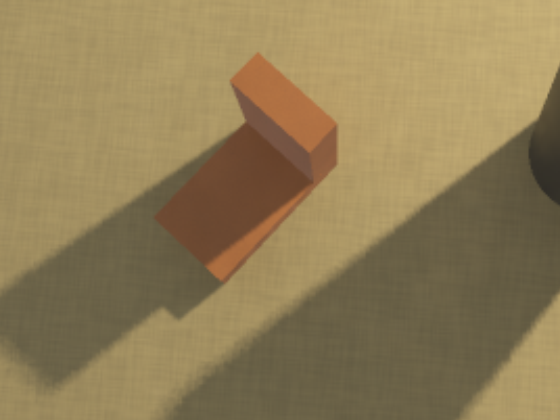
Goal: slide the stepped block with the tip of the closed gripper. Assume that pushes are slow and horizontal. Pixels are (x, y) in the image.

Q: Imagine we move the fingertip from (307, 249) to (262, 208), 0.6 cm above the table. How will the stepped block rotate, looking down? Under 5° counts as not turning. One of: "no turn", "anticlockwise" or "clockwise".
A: clockwise
